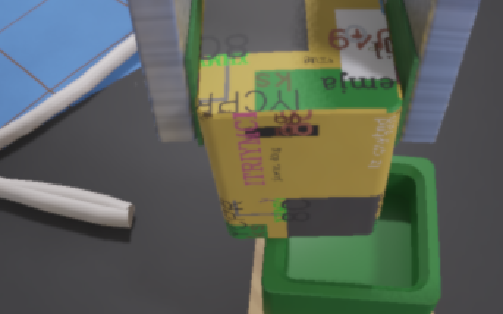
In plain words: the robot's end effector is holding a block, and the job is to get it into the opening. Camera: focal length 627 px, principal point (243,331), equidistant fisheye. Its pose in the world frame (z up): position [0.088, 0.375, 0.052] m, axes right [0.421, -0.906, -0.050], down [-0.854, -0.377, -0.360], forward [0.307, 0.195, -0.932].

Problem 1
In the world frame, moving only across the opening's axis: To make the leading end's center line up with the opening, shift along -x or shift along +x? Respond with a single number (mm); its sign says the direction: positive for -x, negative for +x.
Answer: -4.4
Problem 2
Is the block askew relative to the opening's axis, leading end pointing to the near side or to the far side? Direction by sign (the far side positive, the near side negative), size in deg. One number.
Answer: +4
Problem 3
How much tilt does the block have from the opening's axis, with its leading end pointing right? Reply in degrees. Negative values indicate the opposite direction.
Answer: +2
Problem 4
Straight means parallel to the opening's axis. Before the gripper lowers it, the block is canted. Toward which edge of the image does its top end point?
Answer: Left
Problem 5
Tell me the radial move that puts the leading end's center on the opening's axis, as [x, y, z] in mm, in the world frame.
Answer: [4.4, -12.9, 0.0]
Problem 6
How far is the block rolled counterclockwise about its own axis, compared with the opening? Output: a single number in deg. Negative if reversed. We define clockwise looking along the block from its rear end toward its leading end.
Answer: +5
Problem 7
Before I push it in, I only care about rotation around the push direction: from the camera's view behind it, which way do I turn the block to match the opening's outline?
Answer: Clockwise
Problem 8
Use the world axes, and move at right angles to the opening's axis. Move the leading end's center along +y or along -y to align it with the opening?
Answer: -y
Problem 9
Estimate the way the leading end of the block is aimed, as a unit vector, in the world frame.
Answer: [0.07, -0.01, -1.00]
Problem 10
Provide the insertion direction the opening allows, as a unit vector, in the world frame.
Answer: [0.00, 0.00, -1.00]
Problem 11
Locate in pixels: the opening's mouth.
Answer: (353,219)
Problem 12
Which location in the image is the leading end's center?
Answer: (300,174)
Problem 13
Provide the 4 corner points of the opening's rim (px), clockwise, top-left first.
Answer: (290,160), (417,171), (421,285), (282,274)
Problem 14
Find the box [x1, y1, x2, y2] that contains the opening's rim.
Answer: [282, 160, 421, 285]
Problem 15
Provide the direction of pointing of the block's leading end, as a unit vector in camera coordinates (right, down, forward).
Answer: [0.09, 0.30, 0.95]
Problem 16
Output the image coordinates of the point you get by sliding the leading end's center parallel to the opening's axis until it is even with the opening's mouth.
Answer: (298,215)
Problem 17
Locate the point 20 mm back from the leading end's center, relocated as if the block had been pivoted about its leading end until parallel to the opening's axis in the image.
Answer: (302,114)
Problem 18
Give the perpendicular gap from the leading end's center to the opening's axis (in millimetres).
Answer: 13.6
